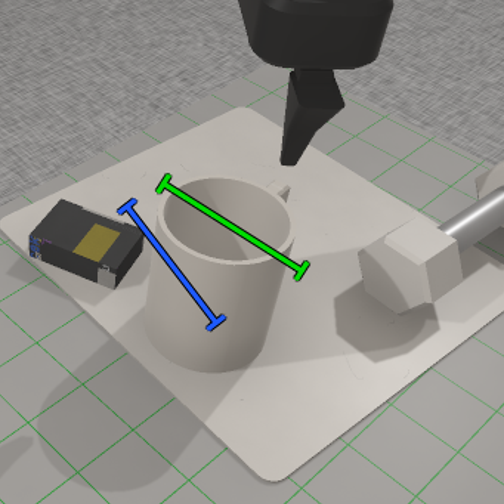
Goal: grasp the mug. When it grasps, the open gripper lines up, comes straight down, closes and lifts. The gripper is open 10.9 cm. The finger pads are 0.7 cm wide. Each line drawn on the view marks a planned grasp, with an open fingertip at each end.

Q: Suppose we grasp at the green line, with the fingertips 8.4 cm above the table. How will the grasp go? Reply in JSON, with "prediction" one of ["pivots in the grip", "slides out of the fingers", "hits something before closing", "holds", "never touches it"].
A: {"prediction": "holds"}
